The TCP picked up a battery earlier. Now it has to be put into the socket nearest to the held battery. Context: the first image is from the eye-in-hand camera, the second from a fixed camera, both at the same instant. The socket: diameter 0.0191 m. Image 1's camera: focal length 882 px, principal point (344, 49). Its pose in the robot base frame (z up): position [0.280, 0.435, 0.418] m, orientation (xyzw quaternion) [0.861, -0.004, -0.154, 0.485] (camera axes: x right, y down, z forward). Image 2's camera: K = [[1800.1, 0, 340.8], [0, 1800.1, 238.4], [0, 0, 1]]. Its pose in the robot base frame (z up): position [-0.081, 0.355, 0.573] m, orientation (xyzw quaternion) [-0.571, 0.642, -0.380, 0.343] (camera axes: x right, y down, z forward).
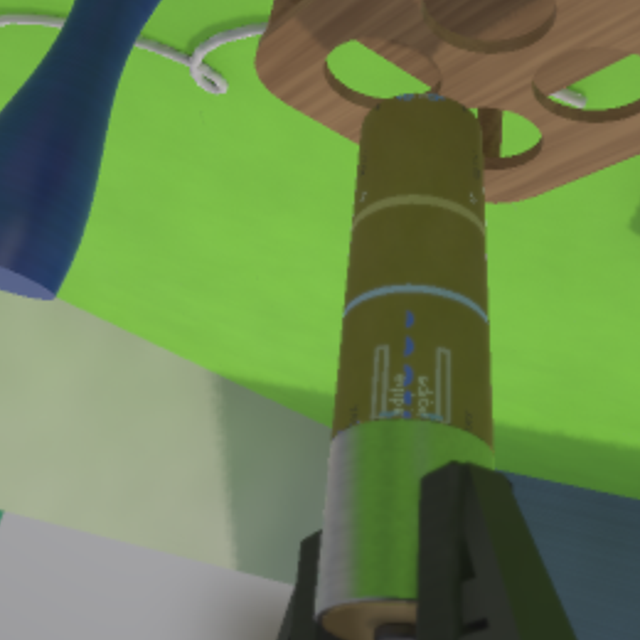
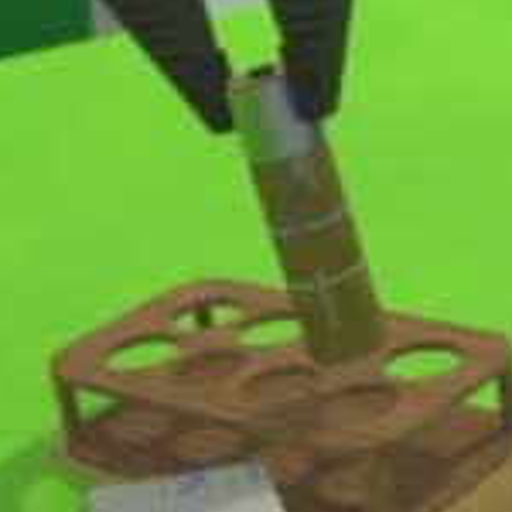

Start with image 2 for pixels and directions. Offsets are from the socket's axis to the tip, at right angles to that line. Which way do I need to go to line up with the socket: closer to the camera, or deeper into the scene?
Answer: Closer to the camera.

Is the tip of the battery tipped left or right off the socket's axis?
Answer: right

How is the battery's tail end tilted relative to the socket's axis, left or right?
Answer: left

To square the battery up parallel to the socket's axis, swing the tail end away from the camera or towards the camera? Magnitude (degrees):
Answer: towards, 4 degrees

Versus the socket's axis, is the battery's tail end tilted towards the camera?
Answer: no
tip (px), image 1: (421, 133)
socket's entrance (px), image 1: (382, 76)
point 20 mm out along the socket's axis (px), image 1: (365, 185)
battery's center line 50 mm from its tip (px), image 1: (411, 473)
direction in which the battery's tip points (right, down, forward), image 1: [0.09, -0.68, 0.73]
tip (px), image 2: (350, 348)
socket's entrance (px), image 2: (357, 402)
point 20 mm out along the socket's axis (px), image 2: (343, 320)
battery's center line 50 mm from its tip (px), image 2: (283, 139)
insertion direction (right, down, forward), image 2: [0.15, 0.92, 0.36]
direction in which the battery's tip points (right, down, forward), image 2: [0.29, 0.91, 0.29]
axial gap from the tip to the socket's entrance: 10.0 mm
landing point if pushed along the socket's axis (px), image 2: (357, 388)
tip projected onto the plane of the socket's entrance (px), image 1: (427, 80)
